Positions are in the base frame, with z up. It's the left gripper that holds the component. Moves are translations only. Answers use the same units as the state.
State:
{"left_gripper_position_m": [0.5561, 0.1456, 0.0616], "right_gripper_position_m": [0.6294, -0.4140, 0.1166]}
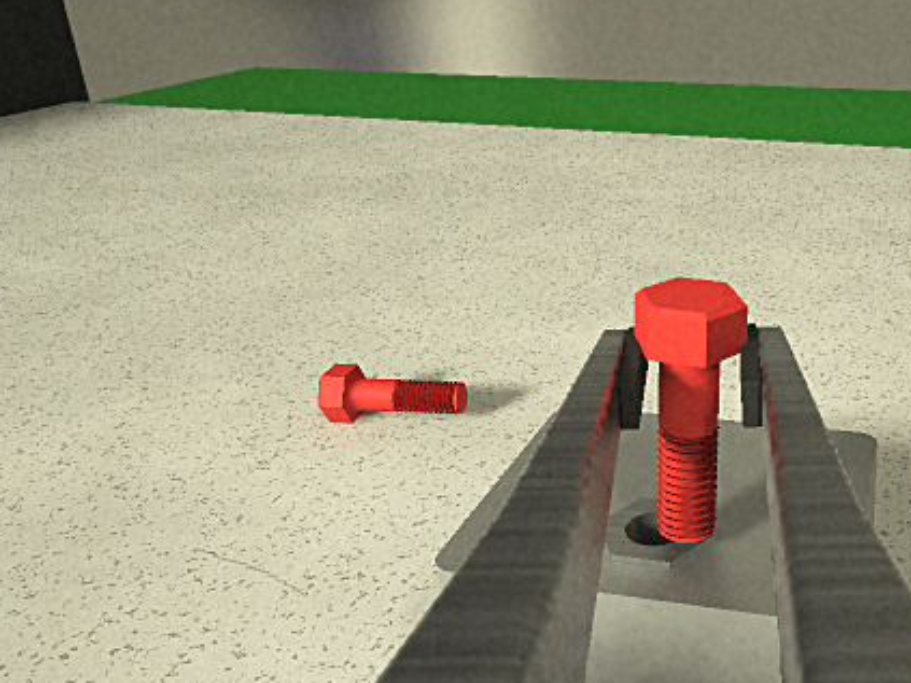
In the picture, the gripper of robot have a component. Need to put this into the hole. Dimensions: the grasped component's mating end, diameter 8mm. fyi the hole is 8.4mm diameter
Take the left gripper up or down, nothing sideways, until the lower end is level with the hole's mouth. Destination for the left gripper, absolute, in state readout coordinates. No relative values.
[0.5561, 0.1456, 0.0595]
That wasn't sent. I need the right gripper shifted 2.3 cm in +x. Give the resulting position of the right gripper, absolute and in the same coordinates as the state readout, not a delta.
[0.6524, -0.4140, 0.1166]
